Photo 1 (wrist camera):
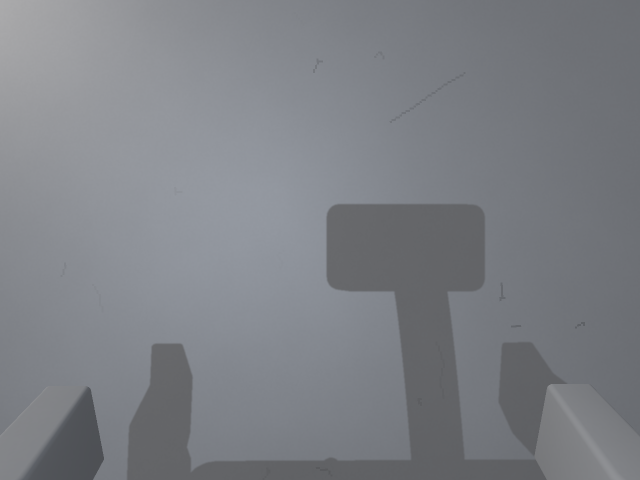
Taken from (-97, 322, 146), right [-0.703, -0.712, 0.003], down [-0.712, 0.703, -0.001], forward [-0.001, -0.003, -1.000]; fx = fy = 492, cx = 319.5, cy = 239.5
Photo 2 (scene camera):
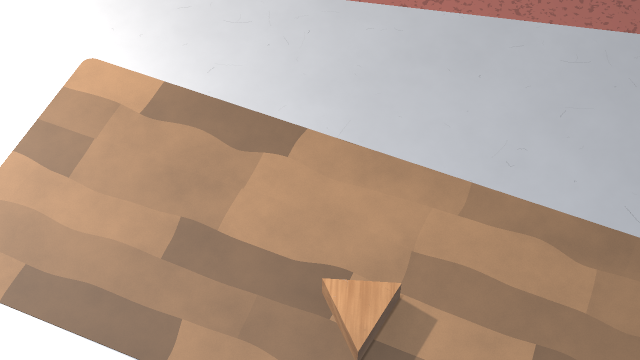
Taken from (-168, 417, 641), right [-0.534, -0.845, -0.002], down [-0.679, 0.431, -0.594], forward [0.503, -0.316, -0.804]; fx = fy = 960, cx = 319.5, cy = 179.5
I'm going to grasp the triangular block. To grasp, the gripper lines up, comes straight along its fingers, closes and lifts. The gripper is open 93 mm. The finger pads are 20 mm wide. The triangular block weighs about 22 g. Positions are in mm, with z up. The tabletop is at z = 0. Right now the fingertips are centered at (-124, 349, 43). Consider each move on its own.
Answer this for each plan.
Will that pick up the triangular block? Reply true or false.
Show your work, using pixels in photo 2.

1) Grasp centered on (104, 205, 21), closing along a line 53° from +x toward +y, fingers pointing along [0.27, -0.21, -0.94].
Open fingertips: (303, 301) and (430, 310)
Their height above the table: 21 mm
Way in: clear.
The fingers overlap it by 4 mm from their tips.
They meet a corner or a slope.
That's too steep for friction to hold.
Answer: false

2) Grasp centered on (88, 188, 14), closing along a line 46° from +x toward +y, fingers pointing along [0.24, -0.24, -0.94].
Open fingertips: (335, 304) and (460, 328)
Their height above the table: 14 mm
Way in: a finger hits the triangular block at (334, 303).
Answer: false

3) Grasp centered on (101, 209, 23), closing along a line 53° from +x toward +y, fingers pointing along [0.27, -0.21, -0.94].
Open fingertips: (300, 305) and (428, 314)
Their height above the table: 23 mm
Way in: clear.
The fingers overlap it by 2 mm from their tips.
They meet a corner or a slope.
That's too steep for friction to hold.
Answer: false

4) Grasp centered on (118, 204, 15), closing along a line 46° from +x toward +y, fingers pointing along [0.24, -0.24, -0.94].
Open fingertips: (296, 283) and (419, 306)
Their height above the table: 15 mm
Way in: clear.
The fingers overlap it by 10 mm from their tips.
Width at the pads: 56 mm
Once gripped, the pads press on it about 10° from head-on.
Weight: about 22 g
Center of mass: (360, 310)
The pads can hold that.
Answer: true

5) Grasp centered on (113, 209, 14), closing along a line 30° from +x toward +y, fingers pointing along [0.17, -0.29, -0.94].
Open fingertips: (300, 279) and (413, 329)
Their height above the table: 14 mm
Way in: clear.
The fingers overlap it by 11 mm from their tips.
Width at the pads: 53 mm
Once gripped, the pads press on it head-on.
Weight: about 22 g
Center of mass: (360, 310)
The pads can hold that.
Answer: true
